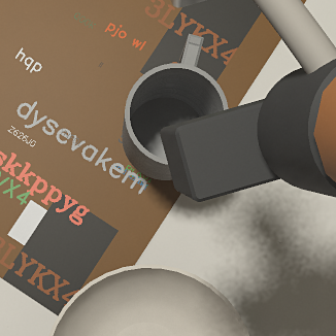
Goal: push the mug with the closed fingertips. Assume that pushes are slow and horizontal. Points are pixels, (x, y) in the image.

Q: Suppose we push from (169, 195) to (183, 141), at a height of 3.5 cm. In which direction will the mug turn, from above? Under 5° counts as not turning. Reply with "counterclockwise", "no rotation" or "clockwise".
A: counterclockwise
